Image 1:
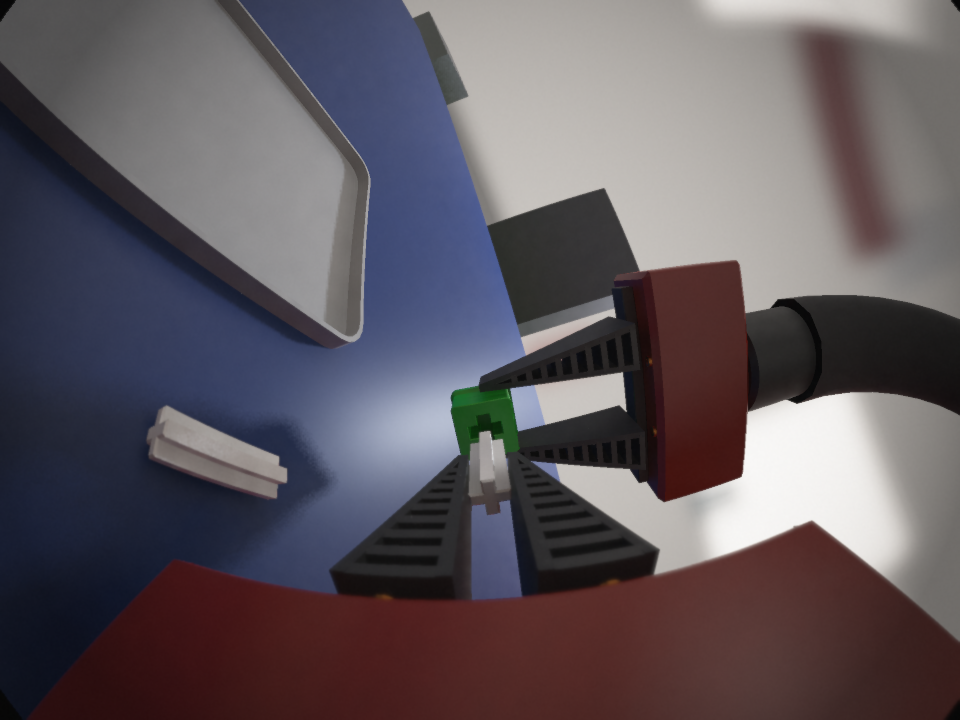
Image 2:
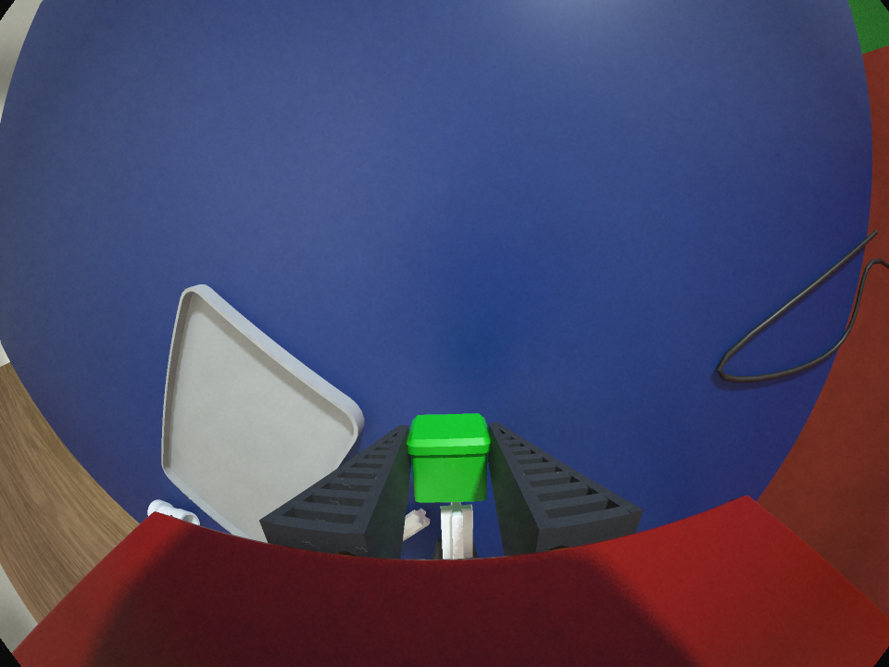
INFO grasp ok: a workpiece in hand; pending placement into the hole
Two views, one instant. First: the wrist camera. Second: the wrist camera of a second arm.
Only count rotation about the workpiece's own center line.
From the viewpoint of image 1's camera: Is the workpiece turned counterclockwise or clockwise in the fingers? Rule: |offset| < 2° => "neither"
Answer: Counterclockwise
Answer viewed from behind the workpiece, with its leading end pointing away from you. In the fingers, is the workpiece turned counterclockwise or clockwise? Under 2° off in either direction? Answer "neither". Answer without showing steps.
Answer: Counterclockwise
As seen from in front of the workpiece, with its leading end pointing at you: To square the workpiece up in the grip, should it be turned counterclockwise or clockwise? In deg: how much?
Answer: Counterclockwise, 6°
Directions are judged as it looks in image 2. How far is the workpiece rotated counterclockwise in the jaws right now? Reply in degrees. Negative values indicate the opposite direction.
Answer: -6
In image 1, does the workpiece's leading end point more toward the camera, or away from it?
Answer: Away
